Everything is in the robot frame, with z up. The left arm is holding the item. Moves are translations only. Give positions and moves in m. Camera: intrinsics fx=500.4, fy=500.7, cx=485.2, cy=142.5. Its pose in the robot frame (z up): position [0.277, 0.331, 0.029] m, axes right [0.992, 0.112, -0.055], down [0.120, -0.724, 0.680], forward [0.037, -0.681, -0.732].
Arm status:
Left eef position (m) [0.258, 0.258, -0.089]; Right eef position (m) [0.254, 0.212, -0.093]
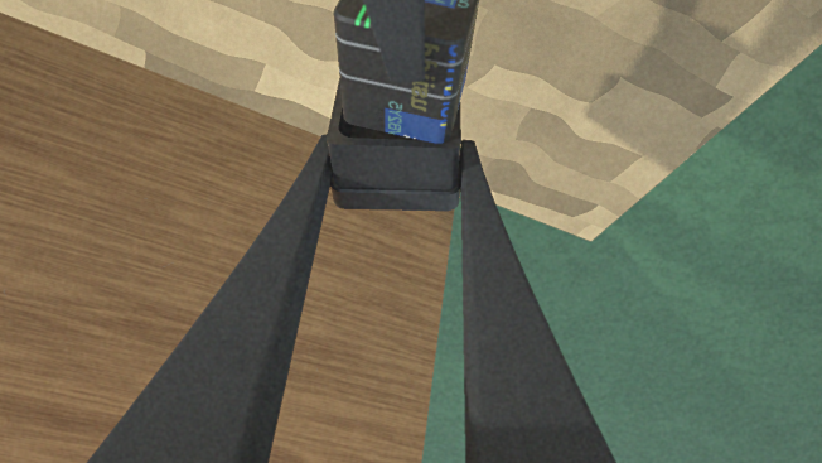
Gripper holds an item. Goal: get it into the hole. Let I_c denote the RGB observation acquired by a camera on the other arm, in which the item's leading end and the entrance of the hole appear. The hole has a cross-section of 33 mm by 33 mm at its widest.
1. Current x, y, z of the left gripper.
[0.258, 0.258, -0.089]
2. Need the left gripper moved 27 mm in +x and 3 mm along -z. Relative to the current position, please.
[0.027, 0.000, -0.003]
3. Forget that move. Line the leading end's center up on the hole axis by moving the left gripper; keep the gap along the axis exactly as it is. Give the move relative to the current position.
[-0.003, 0.000, 0.000]
